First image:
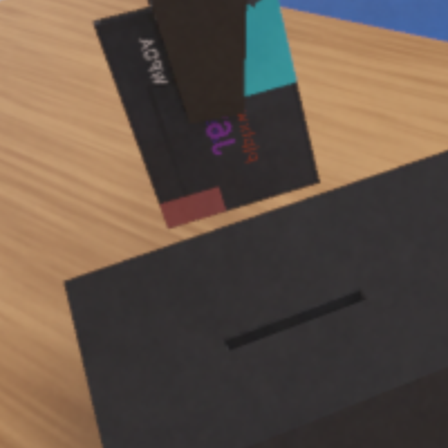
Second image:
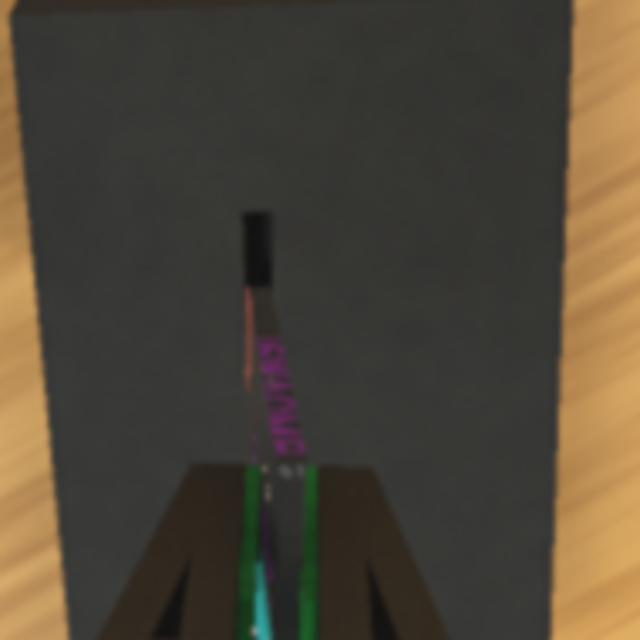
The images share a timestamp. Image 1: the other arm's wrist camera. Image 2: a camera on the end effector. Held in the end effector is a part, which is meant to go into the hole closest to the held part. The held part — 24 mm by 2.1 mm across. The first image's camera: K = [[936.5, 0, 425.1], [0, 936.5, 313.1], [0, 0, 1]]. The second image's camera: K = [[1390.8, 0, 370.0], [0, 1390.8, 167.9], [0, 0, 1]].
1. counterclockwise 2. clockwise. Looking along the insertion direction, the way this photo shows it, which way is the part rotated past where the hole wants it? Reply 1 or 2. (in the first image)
2

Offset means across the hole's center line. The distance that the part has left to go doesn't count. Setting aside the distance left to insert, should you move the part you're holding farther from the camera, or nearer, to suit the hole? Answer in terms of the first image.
Farther

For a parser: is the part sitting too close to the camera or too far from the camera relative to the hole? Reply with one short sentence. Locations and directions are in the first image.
It is too close to the camera.

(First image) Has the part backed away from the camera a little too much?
No

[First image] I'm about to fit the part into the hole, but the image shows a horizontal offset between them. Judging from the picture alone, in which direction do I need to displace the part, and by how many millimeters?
Right, 2.8 mm.
